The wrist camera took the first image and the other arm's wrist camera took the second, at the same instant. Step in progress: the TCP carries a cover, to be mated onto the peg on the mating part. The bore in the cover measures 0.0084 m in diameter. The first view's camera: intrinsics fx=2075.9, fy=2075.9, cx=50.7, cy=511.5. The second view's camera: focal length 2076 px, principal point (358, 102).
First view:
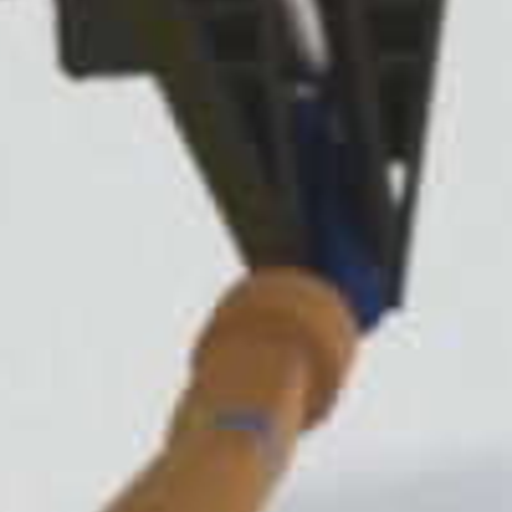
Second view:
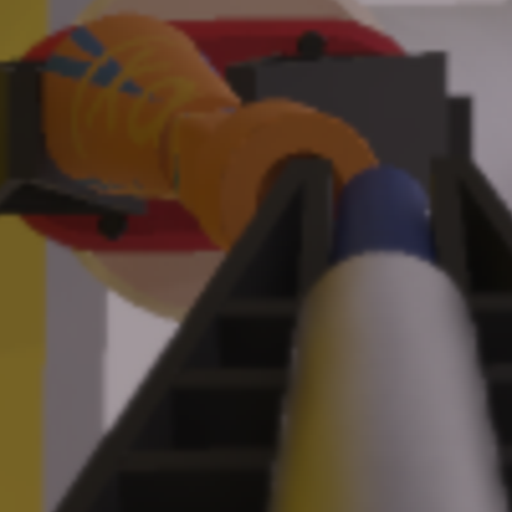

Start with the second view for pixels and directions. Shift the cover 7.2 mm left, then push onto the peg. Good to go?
No. That move goes the wrong way. Swing the cover's back end 20 deg right, pivoting on its leading end. Shift the cover 7.2 mm right. Then push it straight on.
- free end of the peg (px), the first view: (349, 308)
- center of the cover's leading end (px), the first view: (285, 334)
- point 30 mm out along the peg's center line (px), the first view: (391, 463)
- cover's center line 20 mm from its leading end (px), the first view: (232, 434)
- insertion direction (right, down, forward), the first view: [-0.01, -0.56, 0.83]
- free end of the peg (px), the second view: (382, 211)
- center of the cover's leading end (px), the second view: (301, 198)
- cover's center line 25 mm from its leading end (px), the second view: (222, 156)
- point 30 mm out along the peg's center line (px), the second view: (381, 155)
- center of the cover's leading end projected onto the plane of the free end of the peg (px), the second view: (299, 206)
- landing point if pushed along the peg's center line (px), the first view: (281, 316)
